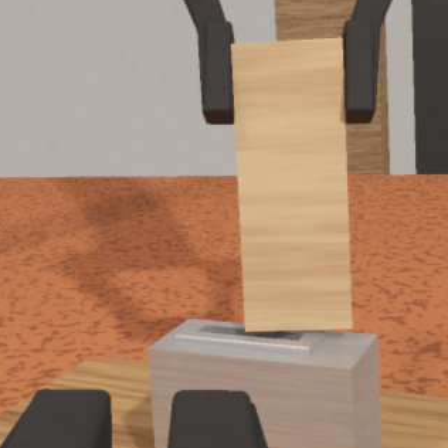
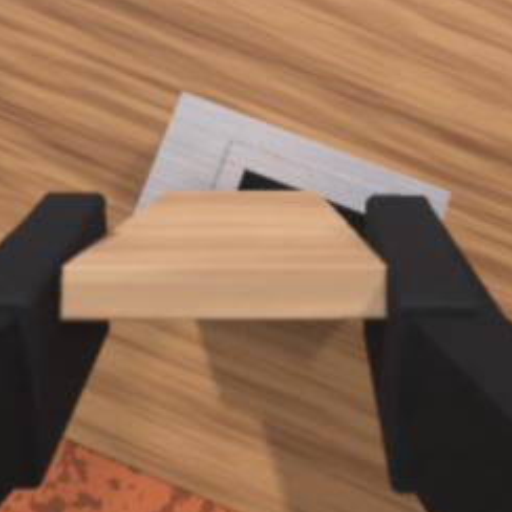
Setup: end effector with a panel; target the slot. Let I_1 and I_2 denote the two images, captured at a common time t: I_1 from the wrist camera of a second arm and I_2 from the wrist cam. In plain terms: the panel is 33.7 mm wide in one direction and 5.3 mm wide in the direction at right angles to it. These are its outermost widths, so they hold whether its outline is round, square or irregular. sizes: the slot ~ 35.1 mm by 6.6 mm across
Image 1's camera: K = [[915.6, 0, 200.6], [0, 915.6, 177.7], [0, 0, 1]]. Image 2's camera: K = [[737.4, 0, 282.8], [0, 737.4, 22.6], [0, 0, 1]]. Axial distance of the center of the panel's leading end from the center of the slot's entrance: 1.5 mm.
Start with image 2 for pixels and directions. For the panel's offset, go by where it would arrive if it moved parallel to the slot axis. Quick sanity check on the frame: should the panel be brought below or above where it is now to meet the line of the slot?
Below
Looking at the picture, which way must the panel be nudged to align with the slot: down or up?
Down
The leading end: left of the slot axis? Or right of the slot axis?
Left
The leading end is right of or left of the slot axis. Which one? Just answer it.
Left
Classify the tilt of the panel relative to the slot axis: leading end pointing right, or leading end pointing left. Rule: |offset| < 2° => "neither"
neither
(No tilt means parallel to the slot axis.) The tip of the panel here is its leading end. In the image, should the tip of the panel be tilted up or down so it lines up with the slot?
down
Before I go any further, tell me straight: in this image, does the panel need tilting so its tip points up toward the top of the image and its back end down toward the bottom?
No
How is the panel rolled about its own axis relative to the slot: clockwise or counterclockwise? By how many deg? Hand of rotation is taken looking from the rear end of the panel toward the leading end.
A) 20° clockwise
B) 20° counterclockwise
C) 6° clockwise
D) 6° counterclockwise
B
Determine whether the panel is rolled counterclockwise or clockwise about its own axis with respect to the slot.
Counterclockwise
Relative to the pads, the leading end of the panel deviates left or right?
Left
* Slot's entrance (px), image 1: (249, 332)
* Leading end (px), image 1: (298, 328)
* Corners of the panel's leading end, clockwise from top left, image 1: (245, 327), (351, 324), (352, 329), (245, 332)
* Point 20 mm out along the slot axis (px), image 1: (246, 272)
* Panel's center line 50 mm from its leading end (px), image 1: (291, 172)
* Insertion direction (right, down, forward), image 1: [0.06, 0.98, 0.16]
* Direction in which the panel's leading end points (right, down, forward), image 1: [0.05, 0.99, 0.12]
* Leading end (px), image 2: (242, 202)
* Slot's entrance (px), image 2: (311, 209)
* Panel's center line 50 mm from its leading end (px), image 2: (236, 235)
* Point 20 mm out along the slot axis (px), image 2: (319, 216)
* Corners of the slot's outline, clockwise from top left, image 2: (244, 168), (388, 222), (379, 251), (234, 196)
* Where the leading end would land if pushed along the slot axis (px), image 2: (242, 202)
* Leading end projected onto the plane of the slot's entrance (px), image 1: (298, 332)
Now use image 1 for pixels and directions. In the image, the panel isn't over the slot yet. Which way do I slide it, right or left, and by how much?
Left, 16 mm
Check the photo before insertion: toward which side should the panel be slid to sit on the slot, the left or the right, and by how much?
The left, 16 mm
